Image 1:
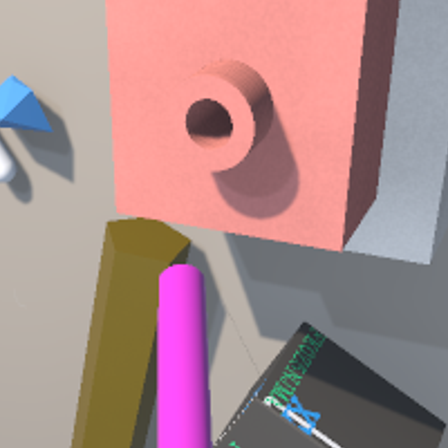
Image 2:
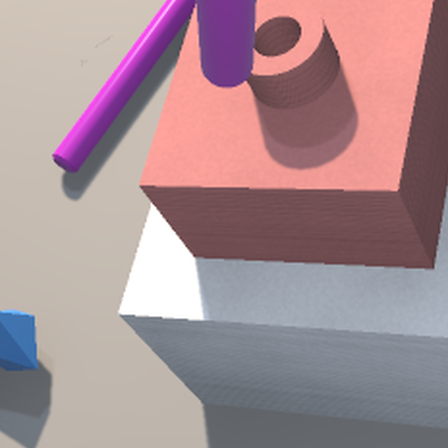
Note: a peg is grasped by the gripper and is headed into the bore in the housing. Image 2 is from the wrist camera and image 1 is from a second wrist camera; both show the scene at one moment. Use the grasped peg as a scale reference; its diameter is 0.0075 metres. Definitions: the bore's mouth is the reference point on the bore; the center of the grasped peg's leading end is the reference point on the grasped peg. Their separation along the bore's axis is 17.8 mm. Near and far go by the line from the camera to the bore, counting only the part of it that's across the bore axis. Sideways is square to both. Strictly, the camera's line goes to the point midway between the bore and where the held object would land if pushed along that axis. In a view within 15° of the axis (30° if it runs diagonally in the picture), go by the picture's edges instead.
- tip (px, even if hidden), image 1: [181, 278]
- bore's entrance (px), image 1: [208, 124]
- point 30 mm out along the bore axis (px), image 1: [129, 191]
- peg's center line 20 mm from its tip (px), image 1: [183, 369]
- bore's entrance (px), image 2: [276, 36]
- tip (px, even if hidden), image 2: [227, 65]
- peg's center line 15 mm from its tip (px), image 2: [226, 25]
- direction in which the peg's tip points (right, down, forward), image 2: [0.00, 0.29, 0.96]
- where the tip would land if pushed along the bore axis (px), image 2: [266, 133]
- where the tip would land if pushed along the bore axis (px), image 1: [221, 234]
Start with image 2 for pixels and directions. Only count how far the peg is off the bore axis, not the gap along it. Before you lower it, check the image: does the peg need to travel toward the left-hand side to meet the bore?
No
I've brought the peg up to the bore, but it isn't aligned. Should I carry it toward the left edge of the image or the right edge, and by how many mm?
The right edge, 9 mm
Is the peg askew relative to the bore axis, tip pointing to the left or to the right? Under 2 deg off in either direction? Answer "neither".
left
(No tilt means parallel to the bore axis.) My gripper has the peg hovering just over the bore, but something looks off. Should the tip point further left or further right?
Further right.
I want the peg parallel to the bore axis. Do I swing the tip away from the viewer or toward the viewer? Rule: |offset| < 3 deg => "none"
toward
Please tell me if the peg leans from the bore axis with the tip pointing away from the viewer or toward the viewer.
away
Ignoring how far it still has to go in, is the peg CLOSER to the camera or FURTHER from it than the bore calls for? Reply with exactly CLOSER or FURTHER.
CLOSER
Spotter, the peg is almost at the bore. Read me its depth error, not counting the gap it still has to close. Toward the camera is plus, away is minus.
+17 mm
